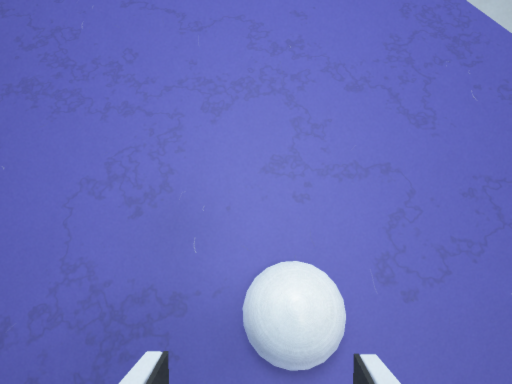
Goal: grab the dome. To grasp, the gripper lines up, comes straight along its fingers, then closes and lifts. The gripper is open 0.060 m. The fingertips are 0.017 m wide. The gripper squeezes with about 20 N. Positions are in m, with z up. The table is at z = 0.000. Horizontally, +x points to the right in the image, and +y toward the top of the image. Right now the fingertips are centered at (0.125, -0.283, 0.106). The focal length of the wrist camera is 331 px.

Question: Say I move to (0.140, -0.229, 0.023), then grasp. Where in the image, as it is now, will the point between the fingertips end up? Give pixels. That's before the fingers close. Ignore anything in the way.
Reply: (284, 270)

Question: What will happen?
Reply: It slips out as the fingers close.
